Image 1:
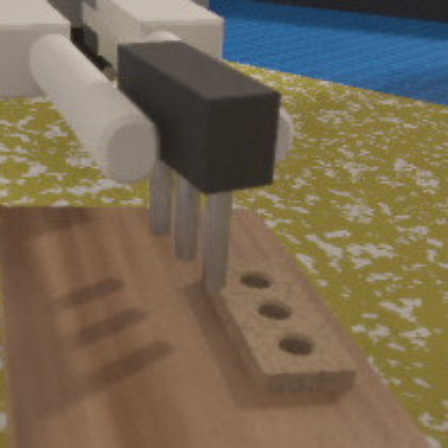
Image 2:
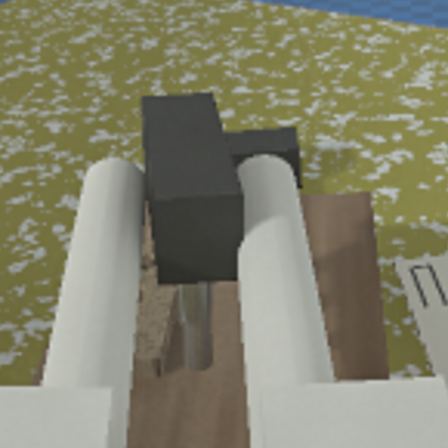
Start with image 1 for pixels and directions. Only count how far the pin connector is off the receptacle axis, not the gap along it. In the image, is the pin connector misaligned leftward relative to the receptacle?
Yes
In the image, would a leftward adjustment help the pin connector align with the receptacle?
No
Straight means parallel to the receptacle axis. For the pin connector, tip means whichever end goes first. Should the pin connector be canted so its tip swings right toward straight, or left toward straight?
Left
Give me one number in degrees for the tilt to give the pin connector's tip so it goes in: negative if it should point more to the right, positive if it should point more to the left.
+4°
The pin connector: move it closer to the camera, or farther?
Closer
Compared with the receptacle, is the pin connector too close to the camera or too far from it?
Too far
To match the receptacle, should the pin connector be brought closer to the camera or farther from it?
Closer
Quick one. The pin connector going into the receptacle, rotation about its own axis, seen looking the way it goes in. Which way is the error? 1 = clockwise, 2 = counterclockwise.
2
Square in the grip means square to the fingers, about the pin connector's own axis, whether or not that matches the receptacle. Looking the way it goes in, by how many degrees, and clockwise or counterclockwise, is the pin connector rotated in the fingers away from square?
It's rotated 6° counterclockwise away from square.
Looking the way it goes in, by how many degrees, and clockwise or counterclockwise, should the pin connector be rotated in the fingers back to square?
It should be rotated 6° clockwise back to square.
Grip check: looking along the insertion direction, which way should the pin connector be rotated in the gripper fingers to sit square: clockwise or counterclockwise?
Clockwise
